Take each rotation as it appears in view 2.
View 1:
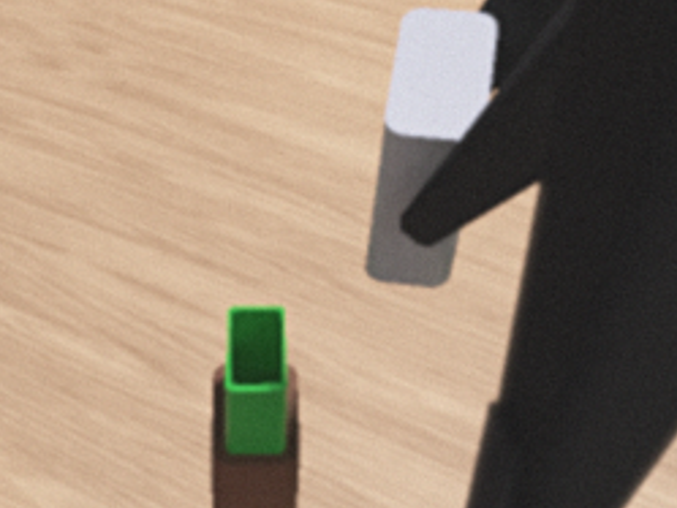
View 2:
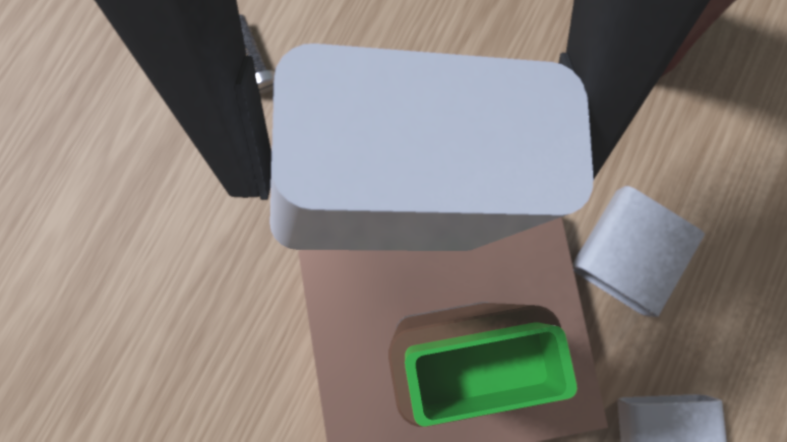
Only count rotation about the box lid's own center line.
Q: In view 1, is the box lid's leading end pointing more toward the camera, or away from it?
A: Away
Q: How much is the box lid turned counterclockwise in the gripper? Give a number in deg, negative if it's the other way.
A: 0
